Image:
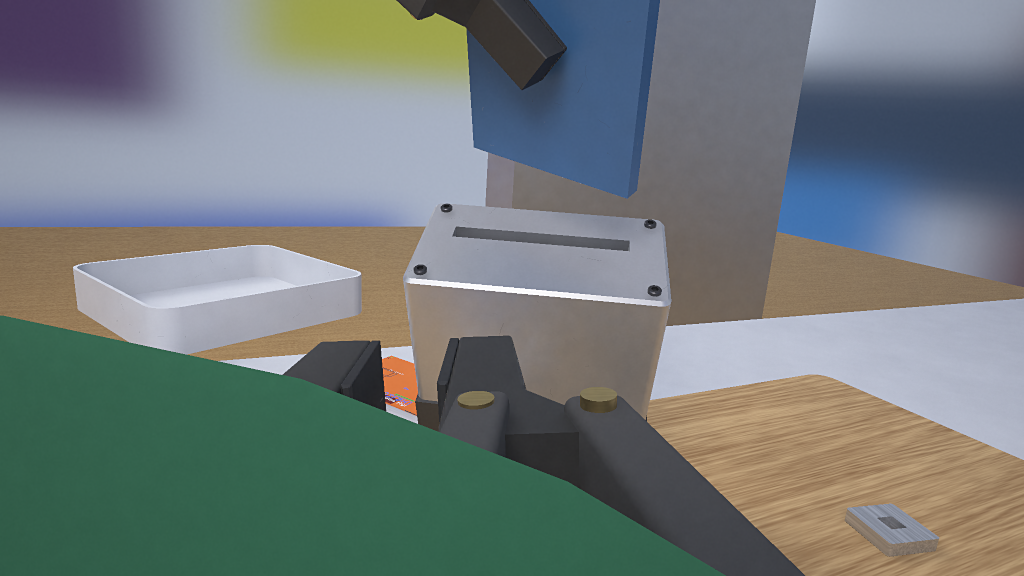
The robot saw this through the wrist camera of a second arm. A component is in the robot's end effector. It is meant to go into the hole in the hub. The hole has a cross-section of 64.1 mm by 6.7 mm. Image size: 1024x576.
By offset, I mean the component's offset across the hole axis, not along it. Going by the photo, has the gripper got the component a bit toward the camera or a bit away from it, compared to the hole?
A bit away from the camera, 7 mm.
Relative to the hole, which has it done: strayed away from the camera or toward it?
away
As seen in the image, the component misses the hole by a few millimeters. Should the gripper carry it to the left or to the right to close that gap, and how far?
To the left, 2 mm
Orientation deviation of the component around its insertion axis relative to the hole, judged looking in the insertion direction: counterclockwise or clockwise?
clockwise
